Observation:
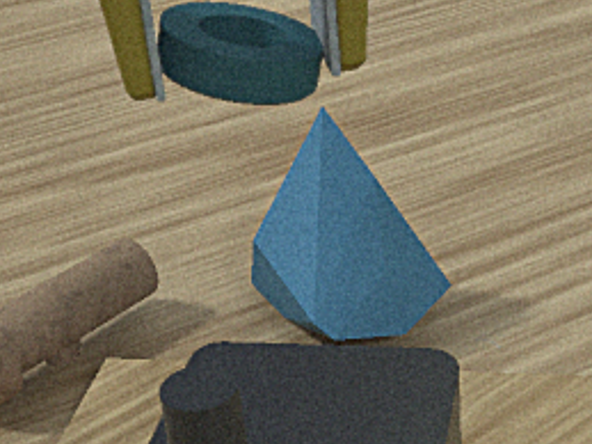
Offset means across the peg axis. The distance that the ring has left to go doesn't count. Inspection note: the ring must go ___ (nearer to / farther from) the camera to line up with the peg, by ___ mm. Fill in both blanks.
Nearer to, 12.7 mm

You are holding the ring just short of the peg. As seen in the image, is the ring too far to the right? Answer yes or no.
Yes

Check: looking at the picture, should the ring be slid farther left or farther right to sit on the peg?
Farther left

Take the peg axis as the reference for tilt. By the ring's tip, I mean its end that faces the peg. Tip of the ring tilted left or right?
Left
